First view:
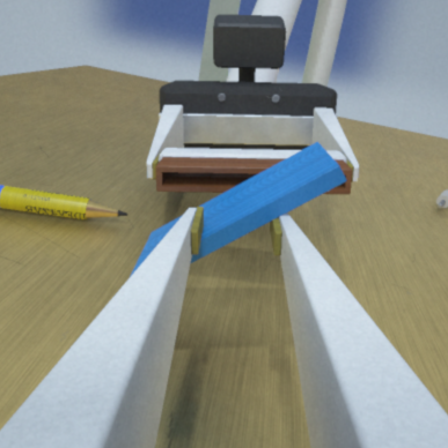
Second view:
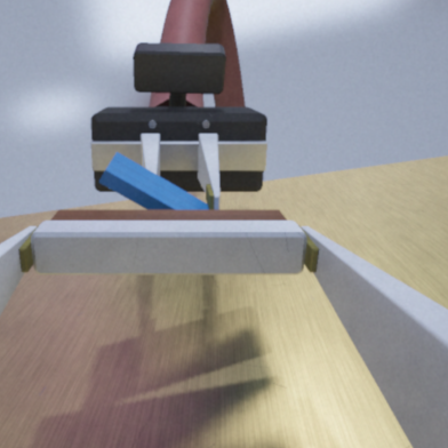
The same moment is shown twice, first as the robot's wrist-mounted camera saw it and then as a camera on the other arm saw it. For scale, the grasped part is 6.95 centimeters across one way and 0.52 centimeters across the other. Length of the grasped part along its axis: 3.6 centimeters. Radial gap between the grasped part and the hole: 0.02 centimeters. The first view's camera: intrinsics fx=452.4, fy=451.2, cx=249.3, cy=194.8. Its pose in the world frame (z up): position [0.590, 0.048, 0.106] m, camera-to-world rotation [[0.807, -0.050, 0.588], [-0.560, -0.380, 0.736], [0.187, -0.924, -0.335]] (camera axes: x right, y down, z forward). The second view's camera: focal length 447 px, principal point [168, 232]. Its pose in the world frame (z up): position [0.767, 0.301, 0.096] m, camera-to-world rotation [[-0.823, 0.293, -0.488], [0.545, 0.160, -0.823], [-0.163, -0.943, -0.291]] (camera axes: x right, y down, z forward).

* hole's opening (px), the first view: [254, 180]
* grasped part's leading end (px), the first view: [236, 193]
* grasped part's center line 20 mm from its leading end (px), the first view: [235, 212]
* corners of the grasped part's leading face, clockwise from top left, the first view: [151, 231], [317, 141], [324, 153], [159, 243]
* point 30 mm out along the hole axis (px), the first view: [257, 206]
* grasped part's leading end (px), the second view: [188, 224]
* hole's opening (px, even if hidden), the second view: [168, 223]
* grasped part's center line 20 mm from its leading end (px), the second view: [186, 208]
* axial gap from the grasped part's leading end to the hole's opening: 8 mm
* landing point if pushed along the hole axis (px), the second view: [189, 232]
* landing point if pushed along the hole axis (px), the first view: [236, 187]

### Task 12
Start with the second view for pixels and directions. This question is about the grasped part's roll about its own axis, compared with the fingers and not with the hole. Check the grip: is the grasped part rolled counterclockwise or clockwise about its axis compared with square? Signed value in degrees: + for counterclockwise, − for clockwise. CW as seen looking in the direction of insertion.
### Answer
+30.6

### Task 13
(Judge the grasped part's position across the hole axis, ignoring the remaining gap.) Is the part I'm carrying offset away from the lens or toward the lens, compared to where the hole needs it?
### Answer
It's offset away from the lens.

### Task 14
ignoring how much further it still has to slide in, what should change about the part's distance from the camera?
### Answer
make it closer

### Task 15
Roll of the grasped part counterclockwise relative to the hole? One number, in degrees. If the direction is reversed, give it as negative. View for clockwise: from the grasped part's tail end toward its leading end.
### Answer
+30.6

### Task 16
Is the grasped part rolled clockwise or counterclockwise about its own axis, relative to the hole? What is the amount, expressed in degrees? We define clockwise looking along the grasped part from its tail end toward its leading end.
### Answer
30.6° counterclockwise
